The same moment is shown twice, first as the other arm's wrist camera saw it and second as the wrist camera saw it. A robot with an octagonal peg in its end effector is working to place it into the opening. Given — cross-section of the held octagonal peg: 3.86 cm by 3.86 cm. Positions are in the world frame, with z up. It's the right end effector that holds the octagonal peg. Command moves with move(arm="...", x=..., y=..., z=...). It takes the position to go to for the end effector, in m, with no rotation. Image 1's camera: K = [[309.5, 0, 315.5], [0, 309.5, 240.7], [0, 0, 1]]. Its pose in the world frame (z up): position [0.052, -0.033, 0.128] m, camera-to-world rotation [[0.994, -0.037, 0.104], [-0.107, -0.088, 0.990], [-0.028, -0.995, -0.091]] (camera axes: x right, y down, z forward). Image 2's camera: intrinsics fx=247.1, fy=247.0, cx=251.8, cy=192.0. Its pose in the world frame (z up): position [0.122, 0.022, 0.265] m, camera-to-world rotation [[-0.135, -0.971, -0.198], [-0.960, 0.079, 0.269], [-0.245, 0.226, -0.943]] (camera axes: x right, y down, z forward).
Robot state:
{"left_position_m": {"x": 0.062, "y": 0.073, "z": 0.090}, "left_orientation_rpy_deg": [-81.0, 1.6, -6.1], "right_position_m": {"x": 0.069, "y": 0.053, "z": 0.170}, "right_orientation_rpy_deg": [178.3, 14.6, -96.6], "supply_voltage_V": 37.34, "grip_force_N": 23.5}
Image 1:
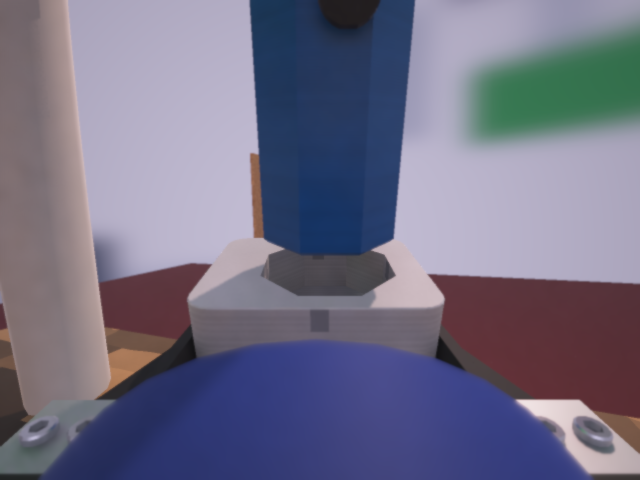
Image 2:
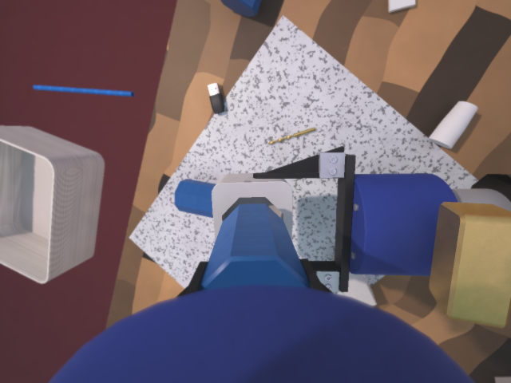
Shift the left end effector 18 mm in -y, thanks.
move(arm="left", x=0.062, y=0.055, z=0.090)

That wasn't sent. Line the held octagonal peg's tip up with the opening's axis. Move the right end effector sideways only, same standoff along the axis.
move(arm="right", x=0.069, y=0.053, z=0.170)
